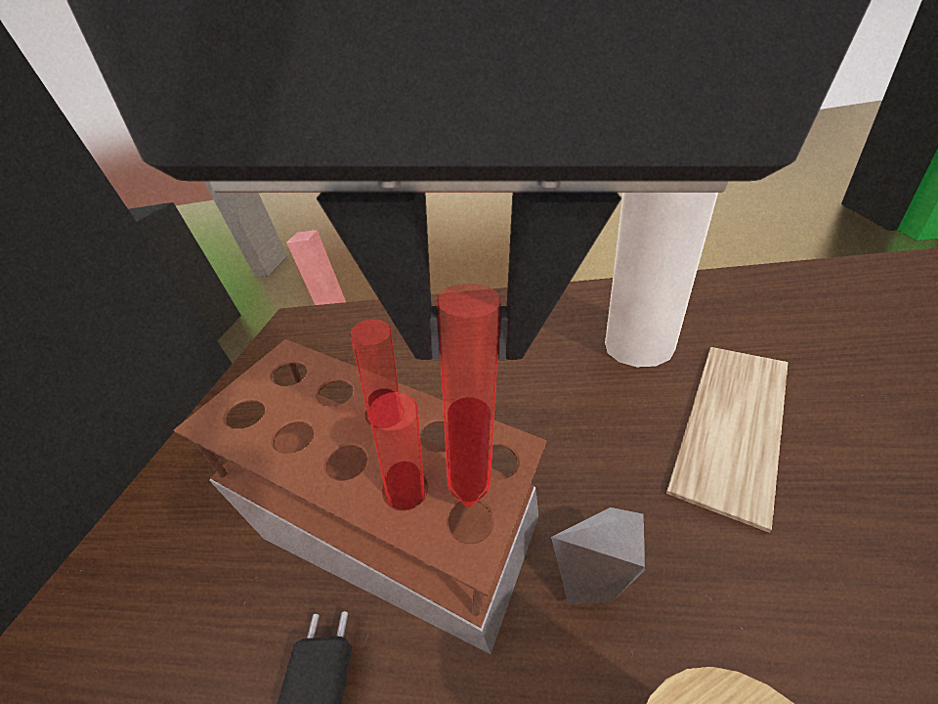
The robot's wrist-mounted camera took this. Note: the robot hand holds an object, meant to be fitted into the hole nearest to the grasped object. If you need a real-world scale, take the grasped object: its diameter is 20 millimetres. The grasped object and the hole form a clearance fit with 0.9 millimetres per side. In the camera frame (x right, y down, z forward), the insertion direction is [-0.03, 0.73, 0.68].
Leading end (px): (468,502)
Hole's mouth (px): (470,519)
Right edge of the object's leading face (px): (474,503)
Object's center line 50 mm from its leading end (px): (468,437)
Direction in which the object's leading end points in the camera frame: [0.00, 0.78, 0.63]
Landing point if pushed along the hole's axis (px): (468,508)
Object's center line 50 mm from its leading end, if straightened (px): (472,444)

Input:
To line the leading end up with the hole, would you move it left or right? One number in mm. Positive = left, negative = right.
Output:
-1.2

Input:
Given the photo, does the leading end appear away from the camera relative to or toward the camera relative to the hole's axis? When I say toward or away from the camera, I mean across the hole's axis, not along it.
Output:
Away

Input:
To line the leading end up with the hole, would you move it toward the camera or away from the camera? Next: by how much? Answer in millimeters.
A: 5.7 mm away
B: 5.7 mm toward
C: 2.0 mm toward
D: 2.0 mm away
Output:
B

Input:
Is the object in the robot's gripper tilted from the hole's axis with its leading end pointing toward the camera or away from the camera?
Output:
Toward

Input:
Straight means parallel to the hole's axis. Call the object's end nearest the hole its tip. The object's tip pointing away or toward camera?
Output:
toward
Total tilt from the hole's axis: 4.4°
